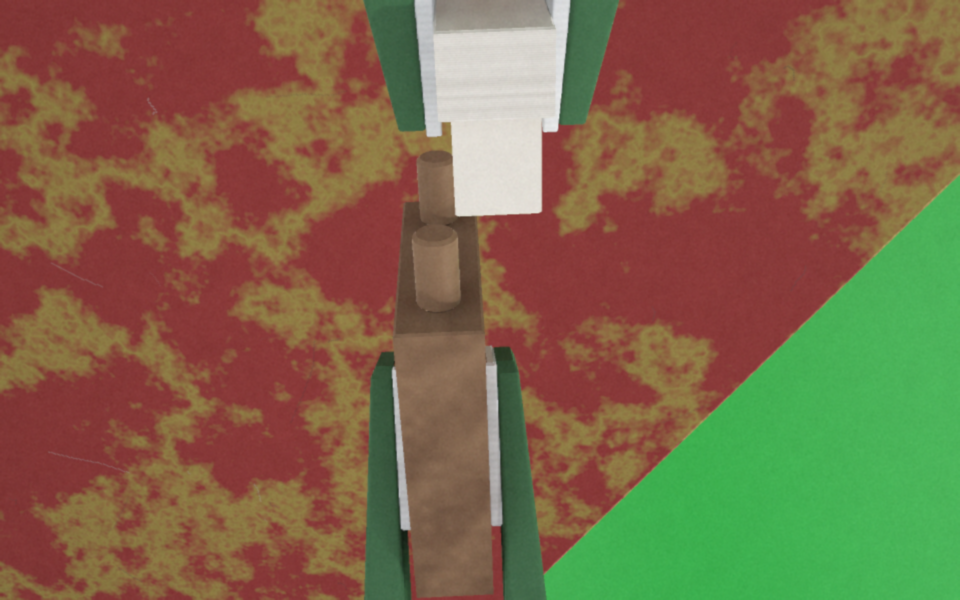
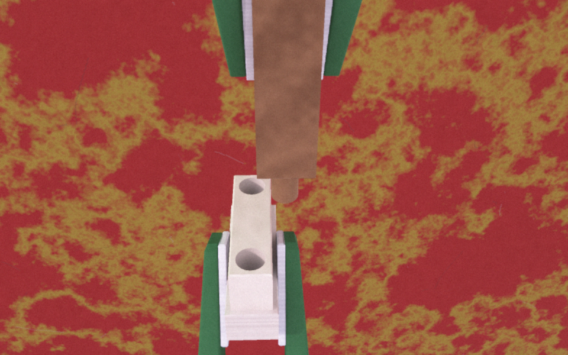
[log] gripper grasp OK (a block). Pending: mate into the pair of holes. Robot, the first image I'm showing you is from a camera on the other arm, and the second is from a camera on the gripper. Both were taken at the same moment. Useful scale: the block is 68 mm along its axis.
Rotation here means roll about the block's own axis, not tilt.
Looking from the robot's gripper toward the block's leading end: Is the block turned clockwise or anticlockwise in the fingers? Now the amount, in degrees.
0 degrees
